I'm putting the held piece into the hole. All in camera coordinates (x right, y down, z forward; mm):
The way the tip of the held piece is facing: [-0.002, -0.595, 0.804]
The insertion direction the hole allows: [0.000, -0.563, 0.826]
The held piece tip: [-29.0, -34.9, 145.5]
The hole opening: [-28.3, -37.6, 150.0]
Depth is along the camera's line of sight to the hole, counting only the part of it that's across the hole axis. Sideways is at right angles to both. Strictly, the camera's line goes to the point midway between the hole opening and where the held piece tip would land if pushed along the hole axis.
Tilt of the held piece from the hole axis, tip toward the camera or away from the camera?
Toward
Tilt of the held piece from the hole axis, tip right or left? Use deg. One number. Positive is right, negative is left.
-1
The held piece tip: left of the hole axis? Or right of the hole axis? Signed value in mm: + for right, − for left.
-0.8
